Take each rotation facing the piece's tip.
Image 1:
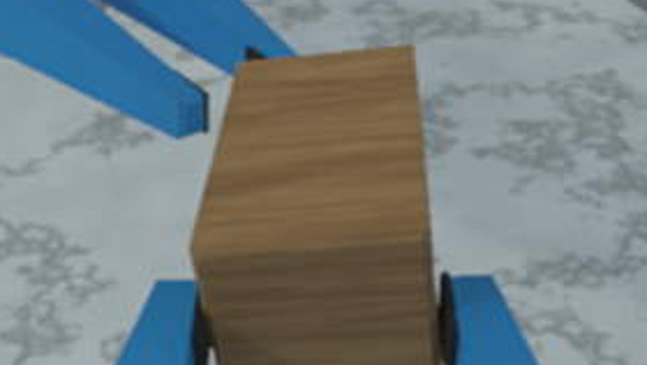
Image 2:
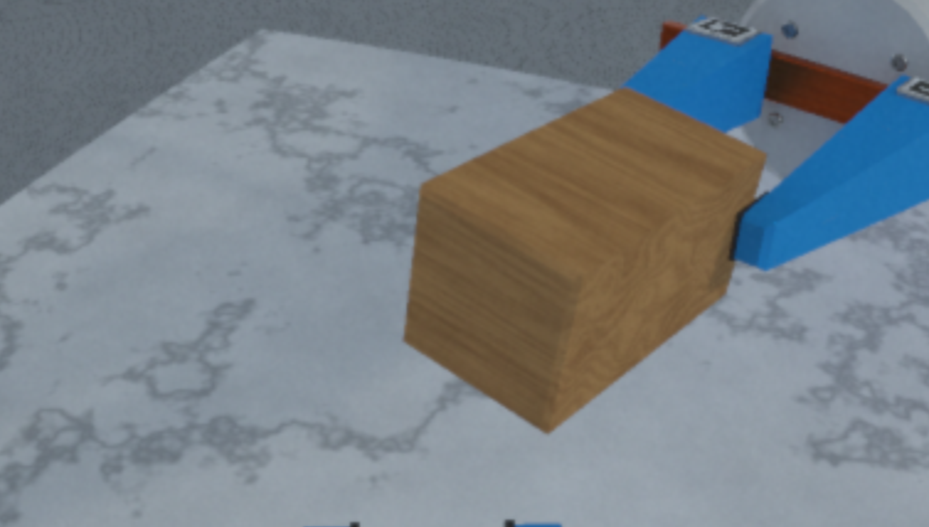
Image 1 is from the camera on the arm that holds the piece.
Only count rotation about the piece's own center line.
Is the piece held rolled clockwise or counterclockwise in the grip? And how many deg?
6.7 degrees clockwise
